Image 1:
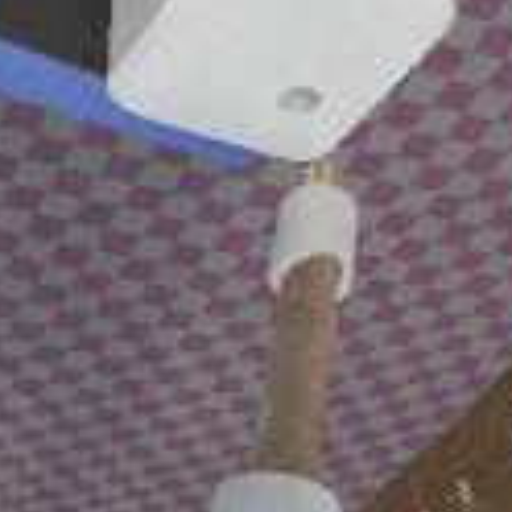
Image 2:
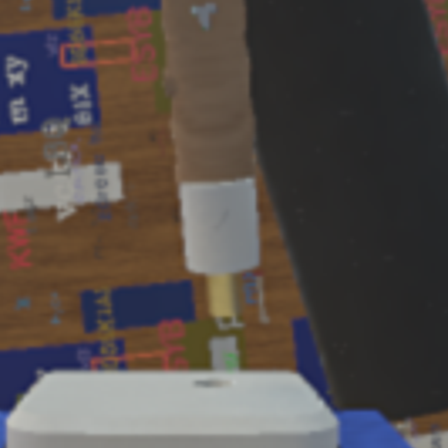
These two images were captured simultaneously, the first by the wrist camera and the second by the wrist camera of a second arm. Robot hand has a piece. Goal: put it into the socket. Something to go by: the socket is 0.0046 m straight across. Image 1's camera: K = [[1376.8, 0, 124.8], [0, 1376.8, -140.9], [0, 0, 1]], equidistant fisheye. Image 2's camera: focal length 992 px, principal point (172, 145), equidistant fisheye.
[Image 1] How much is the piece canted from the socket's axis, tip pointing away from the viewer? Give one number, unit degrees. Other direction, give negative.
12
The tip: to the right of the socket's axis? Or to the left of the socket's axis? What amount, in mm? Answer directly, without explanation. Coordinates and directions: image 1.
Right, 2.0 mm
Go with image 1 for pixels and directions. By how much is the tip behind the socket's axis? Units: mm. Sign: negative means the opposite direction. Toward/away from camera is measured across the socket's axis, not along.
3.2
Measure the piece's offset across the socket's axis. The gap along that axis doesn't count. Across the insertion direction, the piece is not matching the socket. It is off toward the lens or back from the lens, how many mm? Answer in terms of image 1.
Back from the lens, 3.2 mm.
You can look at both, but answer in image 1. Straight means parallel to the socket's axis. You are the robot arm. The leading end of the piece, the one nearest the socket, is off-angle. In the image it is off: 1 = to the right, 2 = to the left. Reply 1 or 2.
1
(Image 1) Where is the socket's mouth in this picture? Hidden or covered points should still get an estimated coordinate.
(299, 101)
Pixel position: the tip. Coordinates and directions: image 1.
(324, 174)
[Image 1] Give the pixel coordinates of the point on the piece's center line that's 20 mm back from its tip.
(304, 321)
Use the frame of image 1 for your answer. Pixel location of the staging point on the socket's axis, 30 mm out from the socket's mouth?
(316, 355)
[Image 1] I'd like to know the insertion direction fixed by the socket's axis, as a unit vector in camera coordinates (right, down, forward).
[0.03, -0.67, 0.75]
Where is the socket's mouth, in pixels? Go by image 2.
(213, 383)
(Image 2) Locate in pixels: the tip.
(227, 311)
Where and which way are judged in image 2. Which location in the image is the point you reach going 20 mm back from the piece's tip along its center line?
(213, 129)
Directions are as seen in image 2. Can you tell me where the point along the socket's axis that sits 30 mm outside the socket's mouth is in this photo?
(213, 99)
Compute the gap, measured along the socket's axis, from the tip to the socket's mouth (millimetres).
7.4 mm
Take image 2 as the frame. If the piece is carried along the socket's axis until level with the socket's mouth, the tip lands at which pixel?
(226, 377)
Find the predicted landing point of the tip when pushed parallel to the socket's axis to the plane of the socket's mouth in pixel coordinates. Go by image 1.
(319, 118)
